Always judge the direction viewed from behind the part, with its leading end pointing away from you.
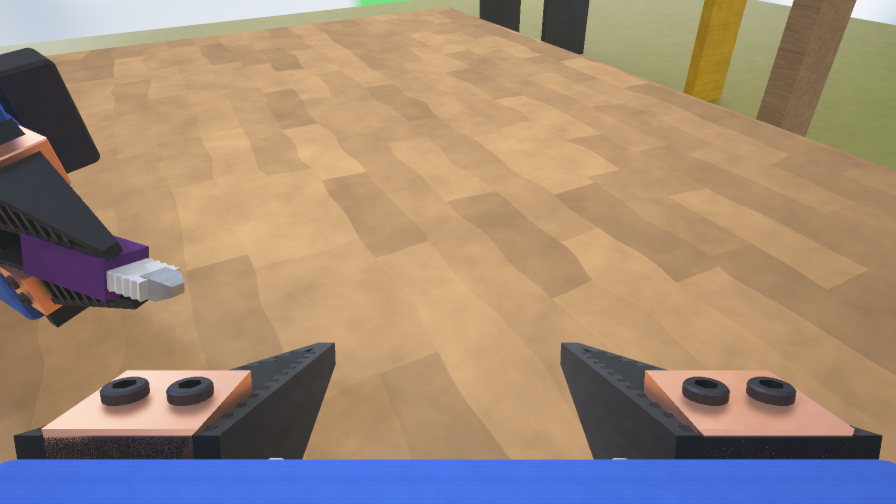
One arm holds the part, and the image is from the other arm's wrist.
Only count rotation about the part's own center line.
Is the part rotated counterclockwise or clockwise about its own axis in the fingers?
Counterclockwise
